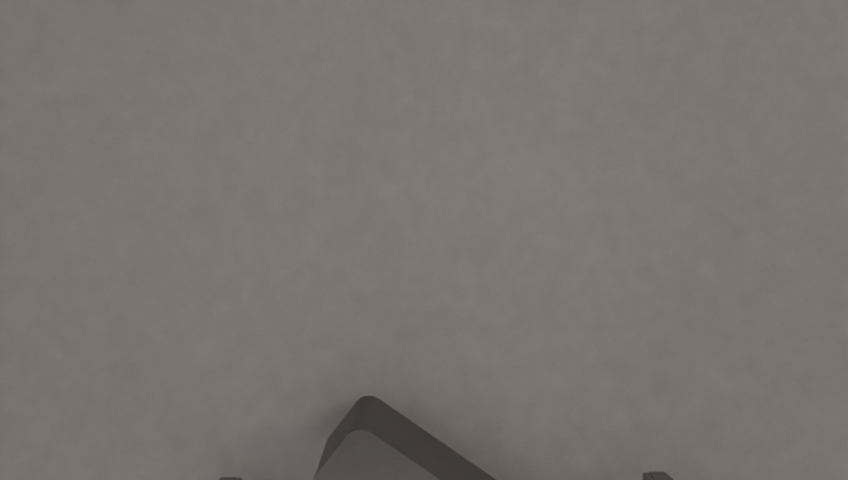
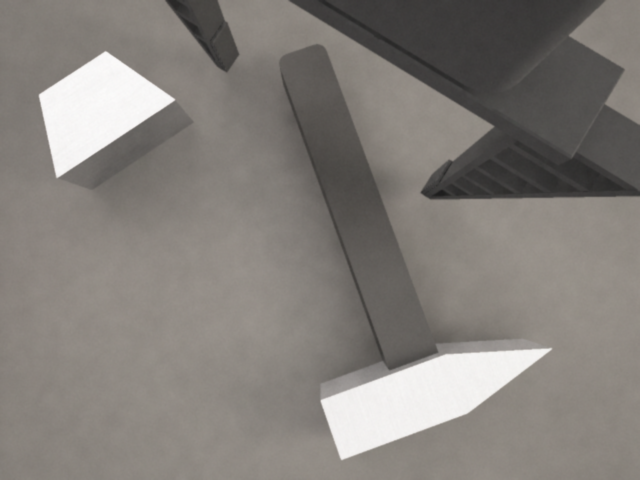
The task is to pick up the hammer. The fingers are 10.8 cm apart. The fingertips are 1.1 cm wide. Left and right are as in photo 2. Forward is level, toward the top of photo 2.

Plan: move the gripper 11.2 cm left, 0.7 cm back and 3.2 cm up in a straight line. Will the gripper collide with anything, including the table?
Yes.
